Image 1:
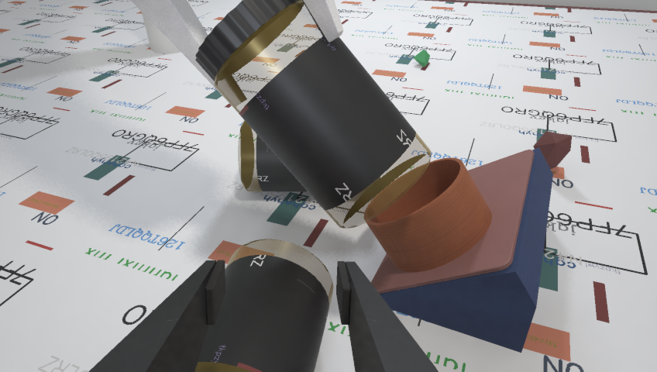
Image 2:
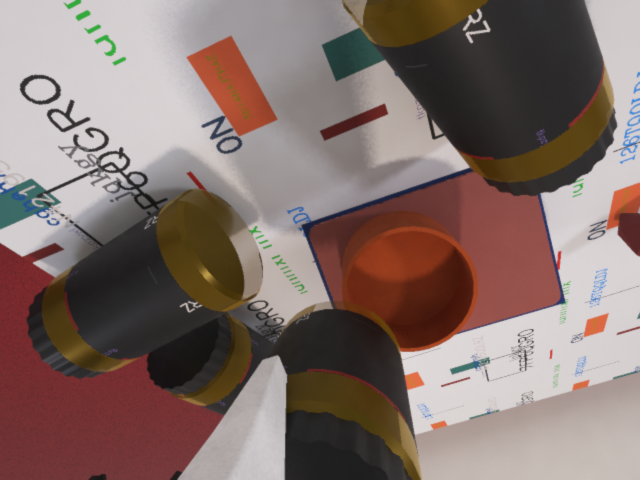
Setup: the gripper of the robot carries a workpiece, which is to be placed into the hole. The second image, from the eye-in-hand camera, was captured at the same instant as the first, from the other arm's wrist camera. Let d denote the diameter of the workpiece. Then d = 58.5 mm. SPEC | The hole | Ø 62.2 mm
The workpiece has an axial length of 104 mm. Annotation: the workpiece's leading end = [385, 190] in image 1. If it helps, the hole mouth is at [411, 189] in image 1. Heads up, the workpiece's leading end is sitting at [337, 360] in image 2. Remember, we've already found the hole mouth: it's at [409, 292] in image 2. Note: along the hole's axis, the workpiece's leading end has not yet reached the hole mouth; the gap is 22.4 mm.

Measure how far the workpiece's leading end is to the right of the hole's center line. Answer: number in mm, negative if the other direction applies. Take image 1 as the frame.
-12.0
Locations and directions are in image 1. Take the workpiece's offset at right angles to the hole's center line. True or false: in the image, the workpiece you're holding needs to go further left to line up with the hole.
False
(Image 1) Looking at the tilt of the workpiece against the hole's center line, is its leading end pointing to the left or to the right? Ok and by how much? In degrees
right, 8°
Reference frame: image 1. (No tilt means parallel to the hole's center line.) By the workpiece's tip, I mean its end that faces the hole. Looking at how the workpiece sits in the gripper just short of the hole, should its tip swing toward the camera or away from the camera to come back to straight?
Its tip should swing 3° away from the camera.
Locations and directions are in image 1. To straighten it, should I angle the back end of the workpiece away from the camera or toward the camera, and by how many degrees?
Toward the camera, 3 degrees
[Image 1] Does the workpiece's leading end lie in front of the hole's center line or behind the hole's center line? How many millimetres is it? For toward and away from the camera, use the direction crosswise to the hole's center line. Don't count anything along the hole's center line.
in front, 41.6 mm
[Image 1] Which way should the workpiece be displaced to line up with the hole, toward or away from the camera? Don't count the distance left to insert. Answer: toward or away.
away
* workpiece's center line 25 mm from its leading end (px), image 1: [353, 152]
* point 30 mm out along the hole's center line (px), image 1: [385, 148]
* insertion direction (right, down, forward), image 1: [0.54, 0.80, 0.25]
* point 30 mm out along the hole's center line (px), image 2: [419, 319]
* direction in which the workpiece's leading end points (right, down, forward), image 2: [0.11, -0.15, 0.98]
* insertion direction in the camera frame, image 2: [0.05, -0.28, 0.96]
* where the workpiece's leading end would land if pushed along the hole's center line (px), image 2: [337, 337]
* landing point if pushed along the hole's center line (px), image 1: [407, 225]
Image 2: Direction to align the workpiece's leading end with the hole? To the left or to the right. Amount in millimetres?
right, 38.8 mm
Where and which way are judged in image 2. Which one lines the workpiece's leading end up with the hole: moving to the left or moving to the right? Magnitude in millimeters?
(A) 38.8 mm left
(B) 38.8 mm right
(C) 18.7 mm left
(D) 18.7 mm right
B
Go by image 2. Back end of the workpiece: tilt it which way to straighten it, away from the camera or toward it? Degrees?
Away from the camera, 8°
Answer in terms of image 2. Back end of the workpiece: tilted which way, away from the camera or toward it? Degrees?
Toward the camera, 8°
